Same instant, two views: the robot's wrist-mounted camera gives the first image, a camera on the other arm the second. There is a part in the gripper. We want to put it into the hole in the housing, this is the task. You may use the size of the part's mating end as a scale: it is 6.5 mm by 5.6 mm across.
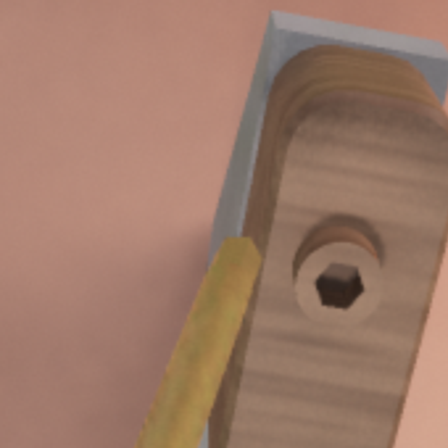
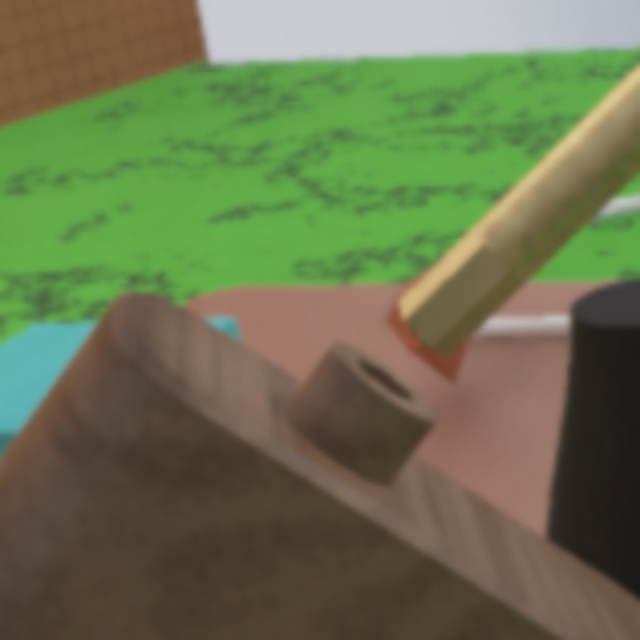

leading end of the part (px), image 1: (238, 256)
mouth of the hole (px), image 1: (339, 286)
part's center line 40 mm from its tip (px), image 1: (187, 391)
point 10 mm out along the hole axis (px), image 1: (345, 309)
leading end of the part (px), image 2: (421, 331)
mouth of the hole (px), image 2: (386, 380)
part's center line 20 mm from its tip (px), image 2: (587, 170)
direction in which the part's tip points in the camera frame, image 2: [-0.71, 0.67, 0.22]
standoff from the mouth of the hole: 8 mm
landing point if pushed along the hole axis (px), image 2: (364, 409)
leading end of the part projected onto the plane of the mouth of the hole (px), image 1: (237, 237)

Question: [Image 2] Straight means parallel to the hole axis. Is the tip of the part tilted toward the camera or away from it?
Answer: away

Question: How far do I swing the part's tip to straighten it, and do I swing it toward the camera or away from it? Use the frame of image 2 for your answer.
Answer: 7°, toward the camera

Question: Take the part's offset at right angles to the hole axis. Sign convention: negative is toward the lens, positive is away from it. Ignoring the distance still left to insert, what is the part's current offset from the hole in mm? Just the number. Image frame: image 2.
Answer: -16

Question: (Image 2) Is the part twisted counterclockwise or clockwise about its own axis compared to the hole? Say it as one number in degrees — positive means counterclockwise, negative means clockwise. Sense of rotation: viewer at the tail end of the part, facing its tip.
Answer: +10

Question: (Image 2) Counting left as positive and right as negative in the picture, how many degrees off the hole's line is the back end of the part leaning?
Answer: -9°

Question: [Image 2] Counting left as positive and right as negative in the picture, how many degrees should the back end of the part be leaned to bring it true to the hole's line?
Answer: 9°

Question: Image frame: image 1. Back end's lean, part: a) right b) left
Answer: b

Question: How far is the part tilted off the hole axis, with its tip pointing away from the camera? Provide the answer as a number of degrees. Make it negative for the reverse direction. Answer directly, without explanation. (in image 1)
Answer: -3
